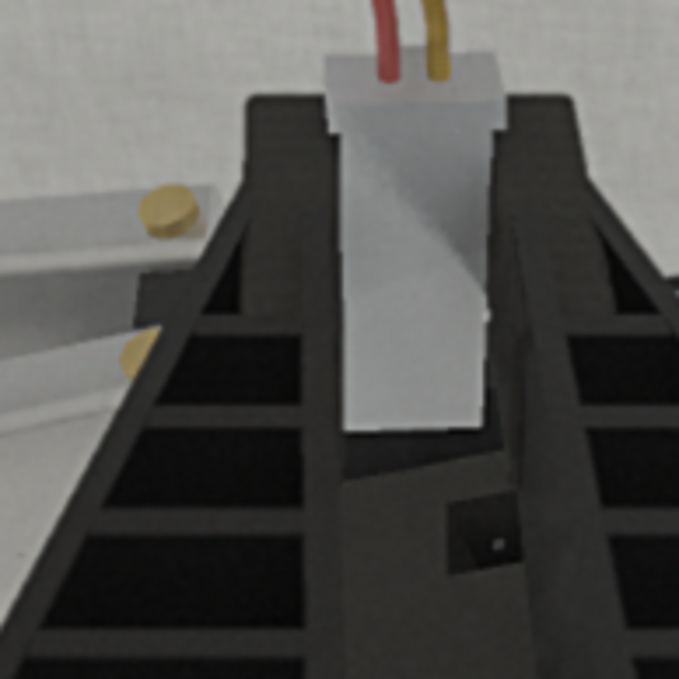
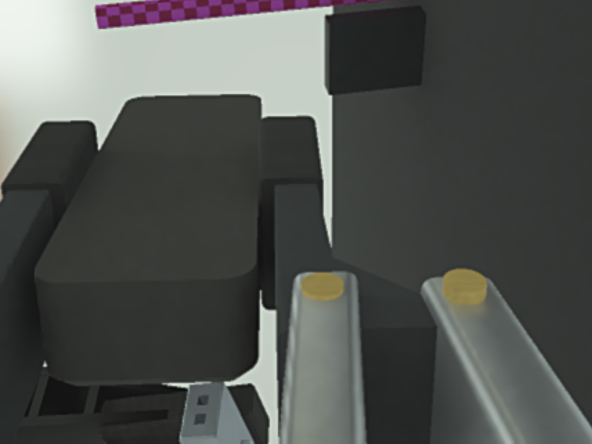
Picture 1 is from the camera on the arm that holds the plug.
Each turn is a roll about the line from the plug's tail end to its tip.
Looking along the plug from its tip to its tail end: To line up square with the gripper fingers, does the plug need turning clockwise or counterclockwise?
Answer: Counterclockwise
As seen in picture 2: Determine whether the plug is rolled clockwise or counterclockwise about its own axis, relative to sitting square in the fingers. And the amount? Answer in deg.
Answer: Clockwise, 2°
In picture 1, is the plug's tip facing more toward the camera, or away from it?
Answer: Away
